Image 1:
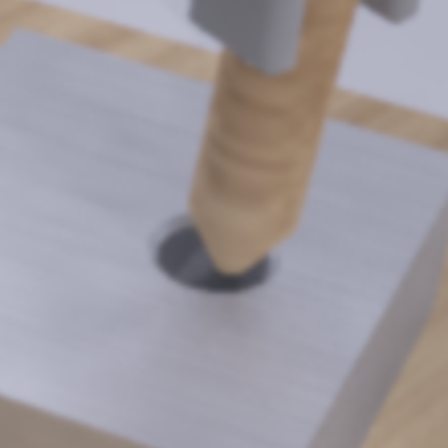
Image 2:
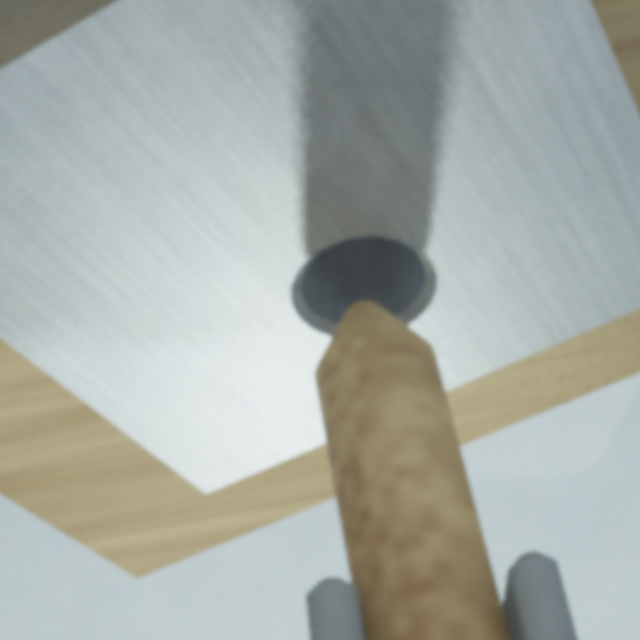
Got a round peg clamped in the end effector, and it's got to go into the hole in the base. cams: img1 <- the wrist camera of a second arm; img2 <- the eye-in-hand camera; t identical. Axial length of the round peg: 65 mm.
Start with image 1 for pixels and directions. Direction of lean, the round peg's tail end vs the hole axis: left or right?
right
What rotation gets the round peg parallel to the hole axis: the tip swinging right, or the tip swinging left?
right
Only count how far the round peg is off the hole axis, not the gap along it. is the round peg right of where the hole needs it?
yes
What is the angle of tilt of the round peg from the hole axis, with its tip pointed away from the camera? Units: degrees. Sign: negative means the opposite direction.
0
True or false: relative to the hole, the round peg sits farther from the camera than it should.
False
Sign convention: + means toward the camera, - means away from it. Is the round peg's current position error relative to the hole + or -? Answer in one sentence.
The error is +.
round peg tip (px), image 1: (230, 263)
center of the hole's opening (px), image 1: (214, 251)
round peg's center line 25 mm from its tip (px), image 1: (268, 107)
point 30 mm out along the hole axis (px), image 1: (241, 58)
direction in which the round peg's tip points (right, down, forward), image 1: [-0.12, 0.72, 0.69]
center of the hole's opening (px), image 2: (364, 290)
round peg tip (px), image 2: (363, 311)
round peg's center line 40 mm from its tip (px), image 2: (429, 610)
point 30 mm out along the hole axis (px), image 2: (399, 497)
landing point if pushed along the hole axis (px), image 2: (362, 309)
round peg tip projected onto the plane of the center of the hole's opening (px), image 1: (230, 265)
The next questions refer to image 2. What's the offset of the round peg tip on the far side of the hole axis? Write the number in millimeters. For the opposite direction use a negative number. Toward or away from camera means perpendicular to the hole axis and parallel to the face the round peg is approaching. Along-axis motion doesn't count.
3.4
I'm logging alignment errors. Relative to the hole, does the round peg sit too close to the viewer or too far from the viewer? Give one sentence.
It sits too far from the viewer.
